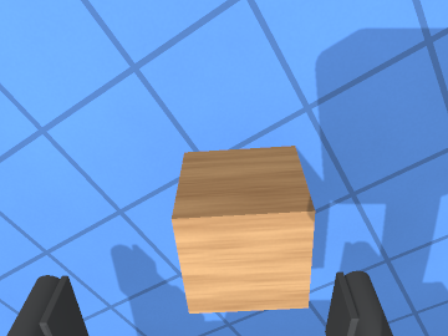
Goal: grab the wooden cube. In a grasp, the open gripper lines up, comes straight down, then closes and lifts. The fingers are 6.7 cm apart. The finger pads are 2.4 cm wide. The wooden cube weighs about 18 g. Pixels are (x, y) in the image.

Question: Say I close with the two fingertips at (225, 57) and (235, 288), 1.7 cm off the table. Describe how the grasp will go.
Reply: It's held firmly, and lifts cleanly.
